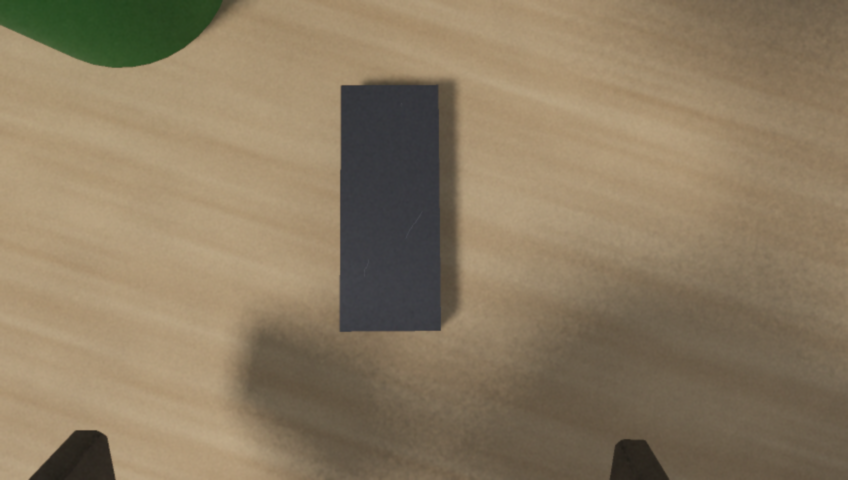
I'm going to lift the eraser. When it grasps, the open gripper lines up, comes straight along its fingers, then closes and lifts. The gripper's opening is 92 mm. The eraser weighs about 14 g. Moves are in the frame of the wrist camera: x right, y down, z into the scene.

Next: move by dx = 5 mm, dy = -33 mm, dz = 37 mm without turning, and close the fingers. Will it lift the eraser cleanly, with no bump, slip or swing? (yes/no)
yes

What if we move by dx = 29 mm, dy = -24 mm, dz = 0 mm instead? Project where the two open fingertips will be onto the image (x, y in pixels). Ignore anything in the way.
(272, 334) and (769, 343)

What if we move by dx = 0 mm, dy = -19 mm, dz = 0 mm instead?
(113, 362) and (610, 371)
